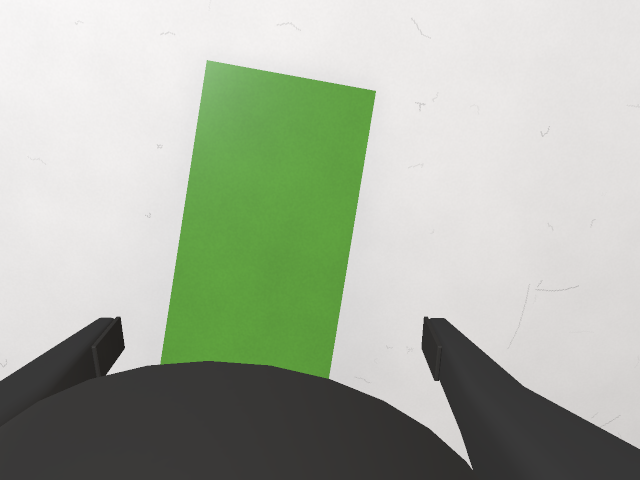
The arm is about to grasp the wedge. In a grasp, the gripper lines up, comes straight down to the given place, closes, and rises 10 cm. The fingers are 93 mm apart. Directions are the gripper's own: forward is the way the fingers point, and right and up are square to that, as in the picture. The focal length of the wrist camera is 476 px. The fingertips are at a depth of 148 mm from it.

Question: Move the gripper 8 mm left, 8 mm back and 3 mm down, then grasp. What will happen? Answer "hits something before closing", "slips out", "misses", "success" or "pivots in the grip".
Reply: misses

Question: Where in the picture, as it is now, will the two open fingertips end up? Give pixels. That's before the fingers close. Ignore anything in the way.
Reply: (87, 355) and (402, 355)
